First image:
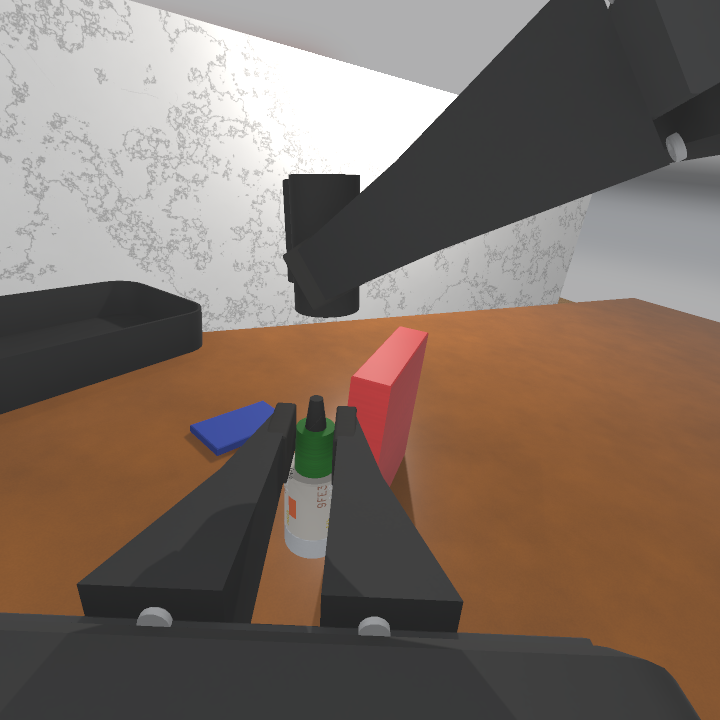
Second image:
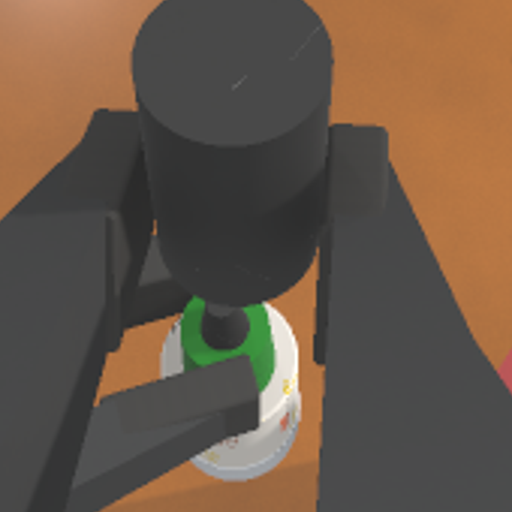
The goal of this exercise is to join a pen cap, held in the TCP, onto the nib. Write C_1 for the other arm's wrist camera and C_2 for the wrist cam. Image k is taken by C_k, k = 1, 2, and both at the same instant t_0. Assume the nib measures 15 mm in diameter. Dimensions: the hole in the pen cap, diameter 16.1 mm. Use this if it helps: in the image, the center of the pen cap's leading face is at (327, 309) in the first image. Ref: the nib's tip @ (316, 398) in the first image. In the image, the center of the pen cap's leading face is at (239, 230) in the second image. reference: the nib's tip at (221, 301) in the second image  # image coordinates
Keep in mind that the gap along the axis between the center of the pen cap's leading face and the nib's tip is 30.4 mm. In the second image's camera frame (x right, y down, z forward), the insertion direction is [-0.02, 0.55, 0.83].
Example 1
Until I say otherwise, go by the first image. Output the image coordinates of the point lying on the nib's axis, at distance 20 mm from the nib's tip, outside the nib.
(317, 343)

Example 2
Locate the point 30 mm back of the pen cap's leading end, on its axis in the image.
(325, 208)

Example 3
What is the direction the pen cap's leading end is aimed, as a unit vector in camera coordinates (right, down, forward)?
[-0.01, 0.93, 0.37]

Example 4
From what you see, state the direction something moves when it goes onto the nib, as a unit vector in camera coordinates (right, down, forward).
[-0.06, 0.91, 0.40]

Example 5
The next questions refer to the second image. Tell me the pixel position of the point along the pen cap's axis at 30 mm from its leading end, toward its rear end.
(234, 103)

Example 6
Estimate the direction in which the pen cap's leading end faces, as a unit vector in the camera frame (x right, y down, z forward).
[-0.04, 0.60, 0.80]

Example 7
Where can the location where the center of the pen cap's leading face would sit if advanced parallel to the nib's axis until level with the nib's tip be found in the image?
(247, 312)

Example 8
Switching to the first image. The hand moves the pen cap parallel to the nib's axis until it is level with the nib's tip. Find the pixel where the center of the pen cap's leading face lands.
(324, 394)

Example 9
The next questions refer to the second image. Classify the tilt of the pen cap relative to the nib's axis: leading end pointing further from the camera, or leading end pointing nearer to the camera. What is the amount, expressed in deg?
nearer, 3 degrees

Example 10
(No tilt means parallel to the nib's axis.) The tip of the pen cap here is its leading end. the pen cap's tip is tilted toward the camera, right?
yes

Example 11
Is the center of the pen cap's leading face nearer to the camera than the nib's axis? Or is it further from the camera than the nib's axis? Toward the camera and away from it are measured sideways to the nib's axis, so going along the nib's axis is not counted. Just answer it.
nearer

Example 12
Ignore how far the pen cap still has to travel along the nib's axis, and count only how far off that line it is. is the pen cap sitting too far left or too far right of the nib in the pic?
too far right

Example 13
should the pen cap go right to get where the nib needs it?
no

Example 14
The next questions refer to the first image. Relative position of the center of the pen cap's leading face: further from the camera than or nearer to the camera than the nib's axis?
further
